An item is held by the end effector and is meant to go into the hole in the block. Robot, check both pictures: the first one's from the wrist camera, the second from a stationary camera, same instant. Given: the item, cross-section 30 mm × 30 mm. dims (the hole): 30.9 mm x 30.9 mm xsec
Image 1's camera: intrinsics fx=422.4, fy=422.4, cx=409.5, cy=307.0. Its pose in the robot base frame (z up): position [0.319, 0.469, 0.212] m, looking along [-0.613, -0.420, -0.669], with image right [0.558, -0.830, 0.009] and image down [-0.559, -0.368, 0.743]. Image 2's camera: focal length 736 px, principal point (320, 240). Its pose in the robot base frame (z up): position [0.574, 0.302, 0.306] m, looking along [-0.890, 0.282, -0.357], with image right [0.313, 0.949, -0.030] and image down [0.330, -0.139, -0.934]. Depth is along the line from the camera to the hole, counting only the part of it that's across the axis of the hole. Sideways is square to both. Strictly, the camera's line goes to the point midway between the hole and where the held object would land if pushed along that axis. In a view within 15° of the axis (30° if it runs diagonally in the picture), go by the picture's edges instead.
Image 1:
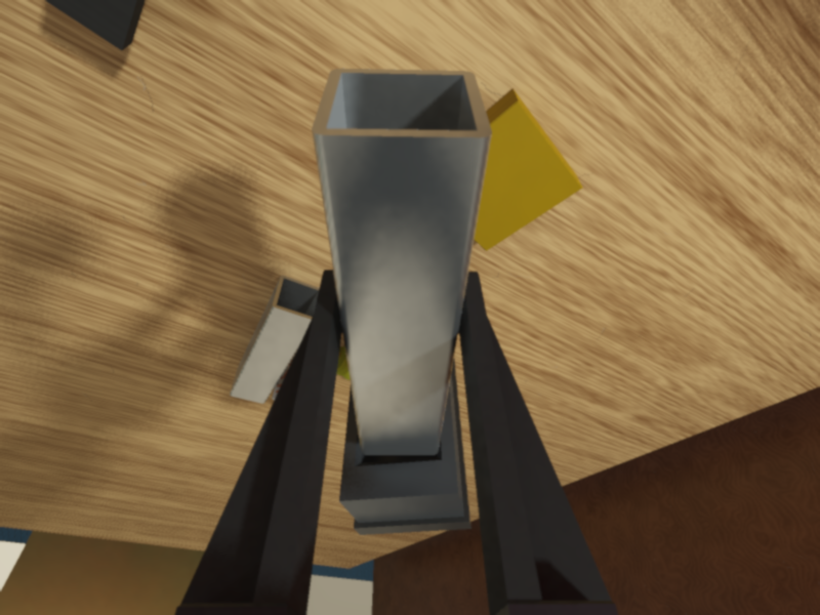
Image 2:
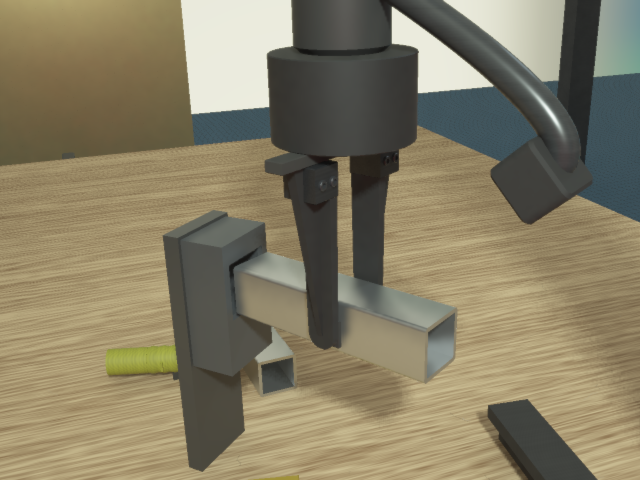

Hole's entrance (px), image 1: (398, 422)
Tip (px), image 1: (399, 419)
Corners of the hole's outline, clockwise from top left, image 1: (364, 393), (433, 386), (436, 455), (359, 461)
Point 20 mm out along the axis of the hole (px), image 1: (388, 398)
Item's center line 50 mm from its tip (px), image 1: (400, 344)
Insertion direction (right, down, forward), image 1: [0.17, 0.66, 0.73]
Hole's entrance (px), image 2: (247, 282)
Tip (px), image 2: (253, 282)
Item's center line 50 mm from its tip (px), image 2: (319, 304)
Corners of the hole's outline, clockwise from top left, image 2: (231, 267), (260, 249), (263, 295), (234, 316)
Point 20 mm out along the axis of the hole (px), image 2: (276, 288)
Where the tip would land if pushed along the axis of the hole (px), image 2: (246, 281)
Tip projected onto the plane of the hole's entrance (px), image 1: (402, 424)

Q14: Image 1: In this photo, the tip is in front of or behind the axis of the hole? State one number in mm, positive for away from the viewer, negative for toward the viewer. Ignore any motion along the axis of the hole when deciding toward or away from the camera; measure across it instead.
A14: -1.9

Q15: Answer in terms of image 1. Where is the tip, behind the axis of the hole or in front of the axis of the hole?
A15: In front

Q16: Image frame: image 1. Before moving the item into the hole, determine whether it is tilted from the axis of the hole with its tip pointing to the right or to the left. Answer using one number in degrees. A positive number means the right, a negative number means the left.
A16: -10.3
